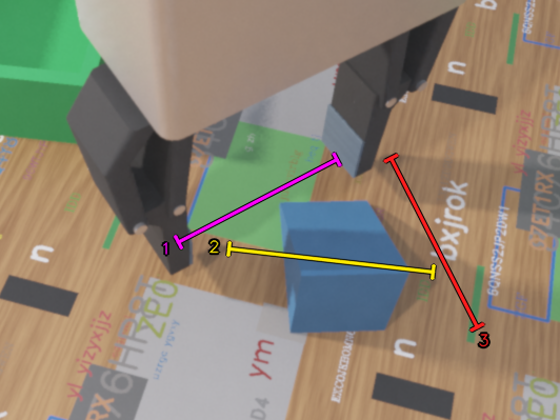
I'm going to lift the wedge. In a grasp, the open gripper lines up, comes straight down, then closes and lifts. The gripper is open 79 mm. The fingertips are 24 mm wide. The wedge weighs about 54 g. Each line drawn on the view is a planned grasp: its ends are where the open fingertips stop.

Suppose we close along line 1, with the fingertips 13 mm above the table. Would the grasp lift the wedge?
No
